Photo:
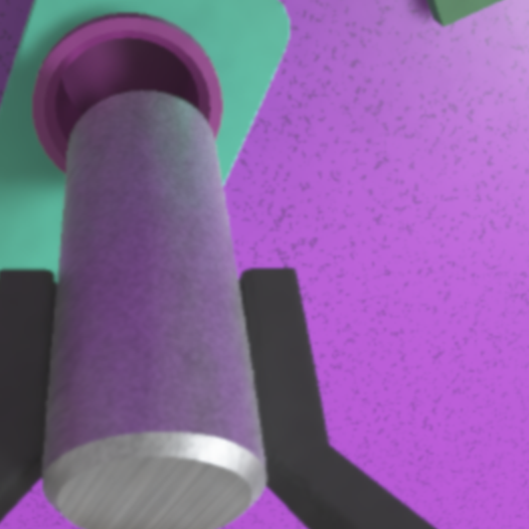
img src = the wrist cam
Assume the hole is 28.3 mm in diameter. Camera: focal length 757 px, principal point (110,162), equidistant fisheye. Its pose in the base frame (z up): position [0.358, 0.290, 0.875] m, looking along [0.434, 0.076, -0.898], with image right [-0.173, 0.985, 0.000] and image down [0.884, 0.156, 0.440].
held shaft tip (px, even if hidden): (141,147)
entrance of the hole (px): (127,110)
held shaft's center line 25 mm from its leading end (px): (145,237)
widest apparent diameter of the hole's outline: 146 px
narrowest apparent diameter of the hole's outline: 134 px
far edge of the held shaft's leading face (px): (145,195)
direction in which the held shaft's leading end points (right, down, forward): [0.01, -0.61, 0.79]
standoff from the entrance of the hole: 0.0049 m
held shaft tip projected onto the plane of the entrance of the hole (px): (140,136)
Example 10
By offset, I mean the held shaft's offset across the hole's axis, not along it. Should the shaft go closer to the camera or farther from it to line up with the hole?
Closer
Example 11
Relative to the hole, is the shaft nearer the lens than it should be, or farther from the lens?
Farther
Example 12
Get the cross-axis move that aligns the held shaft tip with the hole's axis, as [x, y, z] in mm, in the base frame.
[-5.0, -3.5, 0.0]
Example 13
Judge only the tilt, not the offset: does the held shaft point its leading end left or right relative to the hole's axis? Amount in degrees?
1° right
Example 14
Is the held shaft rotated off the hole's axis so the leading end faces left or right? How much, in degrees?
1° right
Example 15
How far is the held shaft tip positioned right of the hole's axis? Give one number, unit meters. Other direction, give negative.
0.0022
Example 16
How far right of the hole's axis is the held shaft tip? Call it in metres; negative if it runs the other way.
0.0022
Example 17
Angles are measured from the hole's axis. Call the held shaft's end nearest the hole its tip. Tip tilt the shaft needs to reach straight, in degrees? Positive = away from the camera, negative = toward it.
+11°
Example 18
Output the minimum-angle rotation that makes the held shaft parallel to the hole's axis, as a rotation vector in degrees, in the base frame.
[2, -11, 0]
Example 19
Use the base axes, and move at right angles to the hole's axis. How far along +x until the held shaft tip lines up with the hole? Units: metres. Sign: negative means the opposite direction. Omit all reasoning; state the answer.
-0.0050
